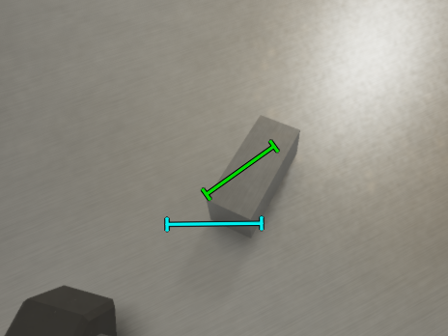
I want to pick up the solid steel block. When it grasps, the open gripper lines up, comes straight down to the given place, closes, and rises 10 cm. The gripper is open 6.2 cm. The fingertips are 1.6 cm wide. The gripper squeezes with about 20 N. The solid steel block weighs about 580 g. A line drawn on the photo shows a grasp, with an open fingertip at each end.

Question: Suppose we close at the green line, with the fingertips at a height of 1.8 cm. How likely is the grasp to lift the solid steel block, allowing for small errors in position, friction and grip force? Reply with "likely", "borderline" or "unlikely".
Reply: unlikely
